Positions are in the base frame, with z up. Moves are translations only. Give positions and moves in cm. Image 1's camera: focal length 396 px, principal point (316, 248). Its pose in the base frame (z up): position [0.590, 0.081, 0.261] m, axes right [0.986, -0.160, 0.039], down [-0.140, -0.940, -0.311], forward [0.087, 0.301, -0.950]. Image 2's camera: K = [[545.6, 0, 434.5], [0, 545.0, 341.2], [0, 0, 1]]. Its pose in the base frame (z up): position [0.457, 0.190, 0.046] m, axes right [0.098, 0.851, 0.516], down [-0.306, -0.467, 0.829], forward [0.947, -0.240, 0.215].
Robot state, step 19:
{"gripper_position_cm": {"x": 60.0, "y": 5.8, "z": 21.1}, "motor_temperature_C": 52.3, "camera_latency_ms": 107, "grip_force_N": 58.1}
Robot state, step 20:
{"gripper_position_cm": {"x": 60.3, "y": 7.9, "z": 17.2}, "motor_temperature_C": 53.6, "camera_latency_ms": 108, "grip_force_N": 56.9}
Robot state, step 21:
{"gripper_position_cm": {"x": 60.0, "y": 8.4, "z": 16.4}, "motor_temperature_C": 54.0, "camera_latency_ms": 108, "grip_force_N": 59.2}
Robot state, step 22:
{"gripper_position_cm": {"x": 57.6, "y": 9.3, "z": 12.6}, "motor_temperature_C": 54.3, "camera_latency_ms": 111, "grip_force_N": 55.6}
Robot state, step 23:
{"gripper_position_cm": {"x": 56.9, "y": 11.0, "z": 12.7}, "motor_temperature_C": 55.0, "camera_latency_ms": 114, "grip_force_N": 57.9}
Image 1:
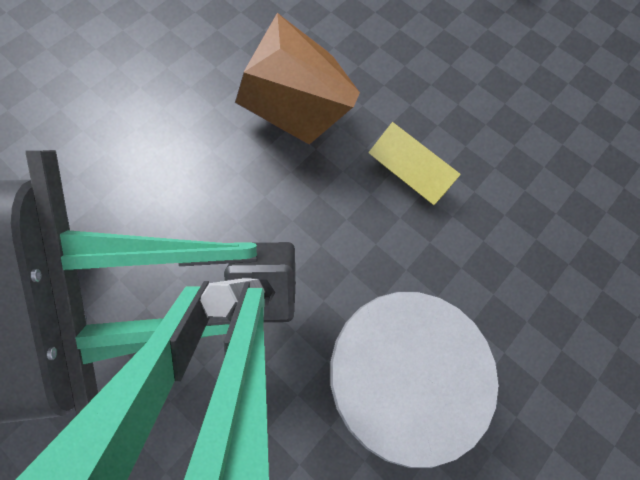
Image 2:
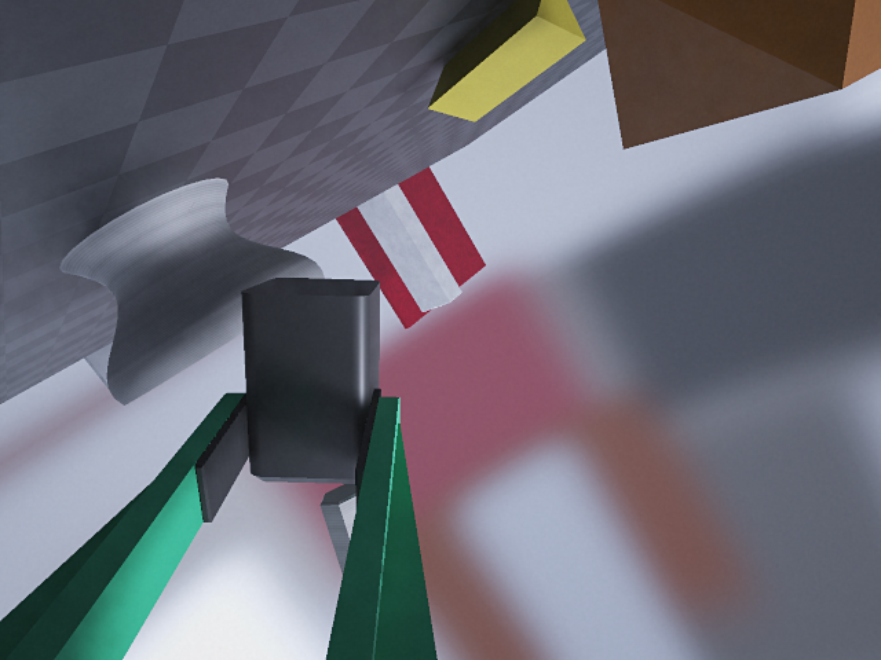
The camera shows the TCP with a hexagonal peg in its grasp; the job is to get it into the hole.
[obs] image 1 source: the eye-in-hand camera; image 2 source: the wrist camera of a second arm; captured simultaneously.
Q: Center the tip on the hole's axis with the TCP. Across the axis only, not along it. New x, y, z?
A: {"x": 57.1, "y": 10.6, "z": 12.5}
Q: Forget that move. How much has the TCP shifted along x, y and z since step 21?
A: {"x": -3.1, "y": 2.6, "z": -3.7}
